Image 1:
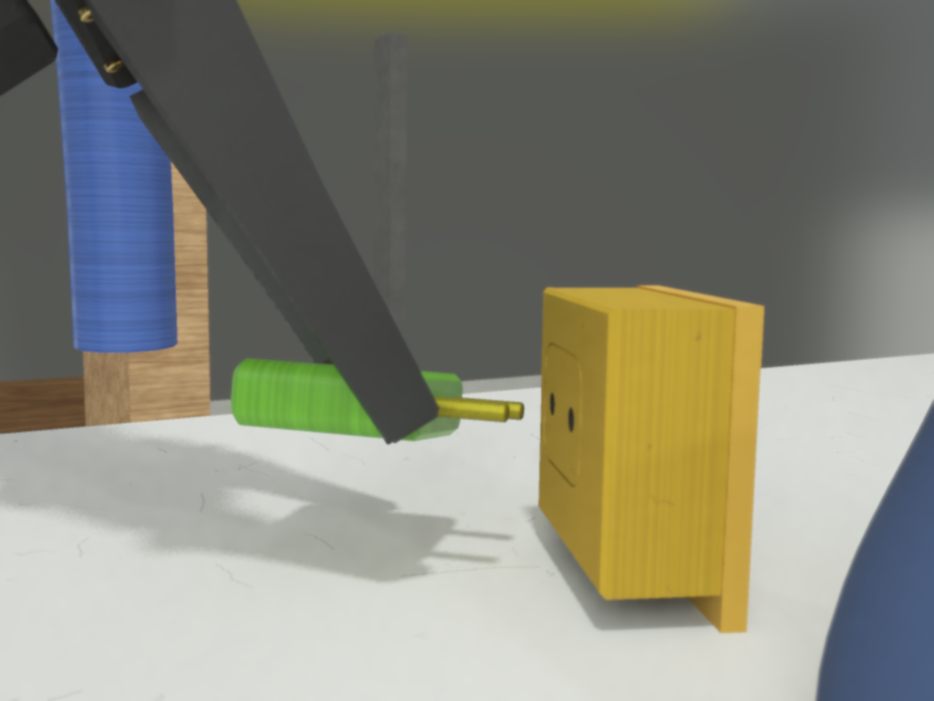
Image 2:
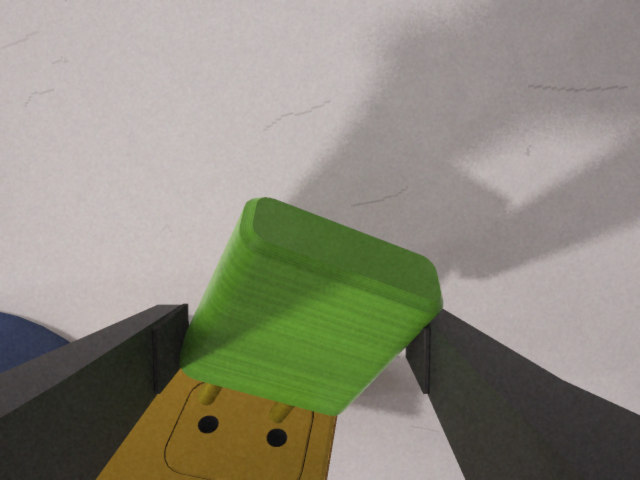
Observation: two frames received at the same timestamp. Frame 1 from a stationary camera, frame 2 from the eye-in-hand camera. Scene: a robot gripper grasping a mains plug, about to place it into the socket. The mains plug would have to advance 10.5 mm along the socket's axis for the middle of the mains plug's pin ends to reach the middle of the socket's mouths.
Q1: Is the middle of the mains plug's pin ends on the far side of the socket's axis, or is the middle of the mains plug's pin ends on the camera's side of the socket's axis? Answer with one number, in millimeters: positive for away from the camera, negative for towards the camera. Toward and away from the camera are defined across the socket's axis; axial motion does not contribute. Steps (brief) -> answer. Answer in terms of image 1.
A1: Image 1: tip at [516, 412], socket at [561, 411]
Image 2: tip at [241, 407], socket at [242, 430]
Let g be the gap along the axis, d the offset away from image 1's camera, and s the offset downward in image 1
s ≈ 0.0 mm
In image 1 it looks 10.3 mm out along the axis: 0.97 g + 0.23 d = 10.3
In image 2 it looks 0.0 mm across the axis (right is positive): 0.99 d + 0.13 s = 0.0
Solving: g = 10.6 mm, d = 0.0 mm
Final answer: 0.0

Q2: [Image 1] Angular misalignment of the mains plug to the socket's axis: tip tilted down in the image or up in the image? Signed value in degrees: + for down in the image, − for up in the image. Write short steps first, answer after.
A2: Tip at [516, 412]
50 mm back along its center line: [311, 395]
If it were straight, that would be at [293, 414]
The difference has a component of 20.1 px up in the image
At about 4.35 px/mm, that's 20.1 / 4.35 = 4.6 mm
Its tail end leans asin(4.6 / 50) = 5° that way, so its tip points down in the image
Final answer: 5

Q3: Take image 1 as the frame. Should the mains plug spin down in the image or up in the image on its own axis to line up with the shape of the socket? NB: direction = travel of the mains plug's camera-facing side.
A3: down

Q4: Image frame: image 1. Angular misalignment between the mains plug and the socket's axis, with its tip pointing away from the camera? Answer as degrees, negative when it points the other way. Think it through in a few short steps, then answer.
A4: If it were straight, the mains plug would be seen about 80° from end-on
It's seen about 100° from end-on
Its tail end leans 100 - 80 = 20° away from the camera, so its tip points towards the camera
Final answer: -20

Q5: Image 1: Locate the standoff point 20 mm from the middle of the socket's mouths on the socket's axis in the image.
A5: [474, 412]

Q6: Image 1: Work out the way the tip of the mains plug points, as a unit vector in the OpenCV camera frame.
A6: [0.97, 0.07, -0.23]

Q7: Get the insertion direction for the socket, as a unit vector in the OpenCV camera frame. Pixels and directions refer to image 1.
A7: [0.99, 0.00, 0.13]

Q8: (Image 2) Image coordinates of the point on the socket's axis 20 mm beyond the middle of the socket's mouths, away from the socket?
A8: [240, 384]

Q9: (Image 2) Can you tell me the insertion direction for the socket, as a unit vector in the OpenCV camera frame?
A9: [-0.08, 0.80, 0.60]

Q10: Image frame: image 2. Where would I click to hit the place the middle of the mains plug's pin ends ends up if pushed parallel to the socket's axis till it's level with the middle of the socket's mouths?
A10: [242, 430]

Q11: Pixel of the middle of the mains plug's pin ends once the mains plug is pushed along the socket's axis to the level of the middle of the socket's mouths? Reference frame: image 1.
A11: [561, 411]
